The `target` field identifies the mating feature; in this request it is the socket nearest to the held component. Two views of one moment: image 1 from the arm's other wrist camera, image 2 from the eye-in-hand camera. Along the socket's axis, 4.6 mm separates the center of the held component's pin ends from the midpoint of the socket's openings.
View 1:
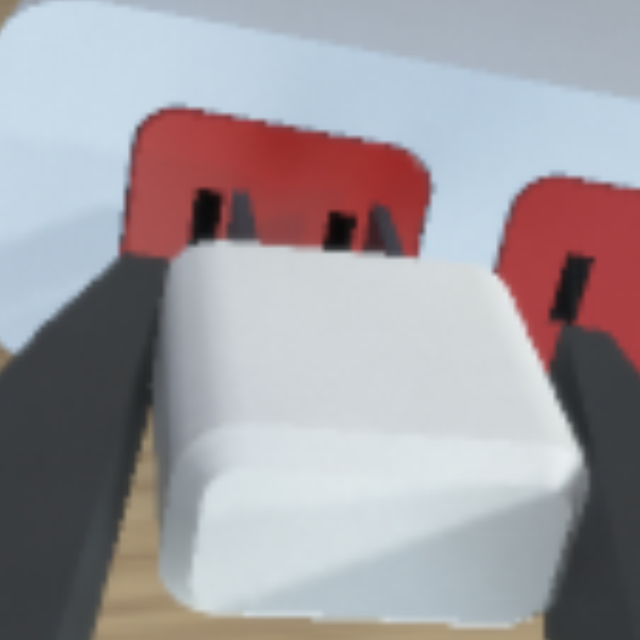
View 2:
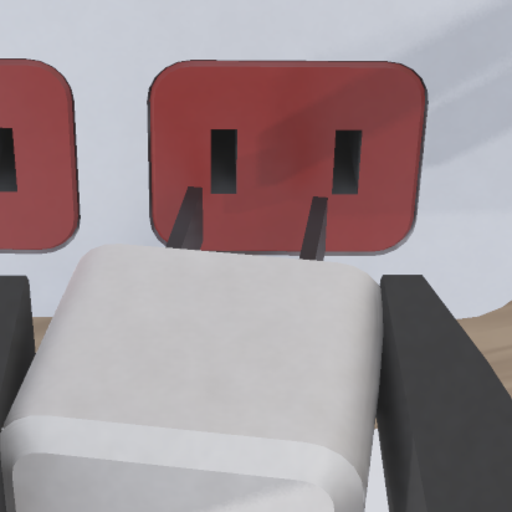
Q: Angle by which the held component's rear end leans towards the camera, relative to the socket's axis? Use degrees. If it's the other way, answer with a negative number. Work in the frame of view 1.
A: 0
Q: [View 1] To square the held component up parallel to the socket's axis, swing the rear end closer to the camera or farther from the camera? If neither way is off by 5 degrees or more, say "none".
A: none
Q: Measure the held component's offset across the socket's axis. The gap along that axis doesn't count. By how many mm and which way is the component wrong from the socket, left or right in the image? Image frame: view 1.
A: 3.0 mm right
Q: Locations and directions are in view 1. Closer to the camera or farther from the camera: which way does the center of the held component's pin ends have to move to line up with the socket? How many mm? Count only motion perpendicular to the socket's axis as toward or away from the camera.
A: 3.8 mm farther
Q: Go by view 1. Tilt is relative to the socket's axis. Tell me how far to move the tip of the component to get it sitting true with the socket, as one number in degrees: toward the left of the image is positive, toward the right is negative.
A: -9°
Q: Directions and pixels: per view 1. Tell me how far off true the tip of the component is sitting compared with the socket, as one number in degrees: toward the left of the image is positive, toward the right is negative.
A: 9°
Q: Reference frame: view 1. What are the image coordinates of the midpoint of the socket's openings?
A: (271,237)
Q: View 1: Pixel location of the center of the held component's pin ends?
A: (304,227)
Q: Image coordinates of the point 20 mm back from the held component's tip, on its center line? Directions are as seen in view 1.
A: (332,340)
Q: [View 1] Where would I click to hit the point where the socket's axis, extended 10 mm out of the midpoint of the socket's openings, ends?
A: (263,286)
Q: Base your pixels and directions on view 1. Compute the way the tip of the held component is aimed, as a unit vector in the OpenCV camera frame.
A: [-0.13, -0.51, 0.85]
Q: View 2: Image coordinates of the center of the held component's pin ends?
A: (257,216)
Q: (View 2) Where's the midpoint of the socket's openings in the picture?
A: (285,162)
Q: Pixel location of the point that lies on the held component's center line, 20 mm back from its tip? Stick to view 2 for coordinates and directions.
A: (226,327)
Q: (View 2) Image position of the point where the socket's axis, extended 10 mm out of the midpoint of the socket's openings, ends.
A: (289,211)
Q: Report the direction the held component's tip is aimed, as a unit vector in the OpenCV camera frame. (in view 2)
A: [0.17, -0.56, 0.81]
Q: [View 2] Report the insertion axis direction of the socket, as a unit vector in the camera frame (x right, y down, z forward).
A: [0.00, -0.57, 0.82]
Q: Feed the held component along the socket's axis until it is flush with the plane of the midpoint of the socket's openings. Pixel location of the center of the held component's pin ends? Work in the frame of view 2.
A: (256,194)
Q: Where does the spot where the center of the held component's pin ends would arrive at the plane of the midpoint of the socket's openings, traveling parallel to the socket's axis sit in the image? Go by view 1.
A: (307,205)
